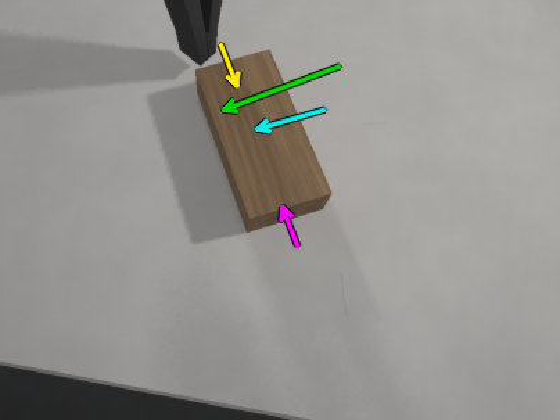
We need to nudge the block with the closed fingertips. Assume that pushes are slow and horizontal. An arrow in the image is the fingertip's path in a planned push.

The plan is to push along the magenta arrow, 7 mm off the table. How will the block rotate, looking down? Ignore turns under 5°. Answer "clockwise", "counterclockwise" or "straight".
straight
